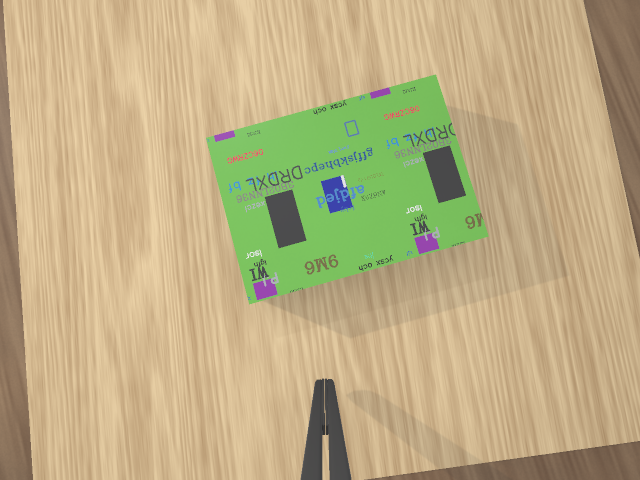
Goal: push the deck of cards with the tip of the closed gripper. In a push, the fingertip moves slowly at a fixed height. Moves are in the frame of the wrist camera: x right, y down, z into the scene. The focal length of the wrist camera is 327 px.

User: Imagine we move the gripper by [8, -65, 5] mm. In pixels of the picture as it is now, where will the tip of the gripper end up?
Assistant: [342, 222]

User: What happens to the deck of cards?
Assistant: It slides along with almost no turn.

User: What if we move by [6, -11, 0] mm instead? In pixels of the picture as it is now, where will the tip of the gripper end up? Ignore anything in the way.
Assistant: [338, 356]

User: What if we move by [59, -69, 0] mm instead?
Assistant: [472, 211]

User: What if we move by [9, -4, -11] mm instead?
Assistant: [348, 386]
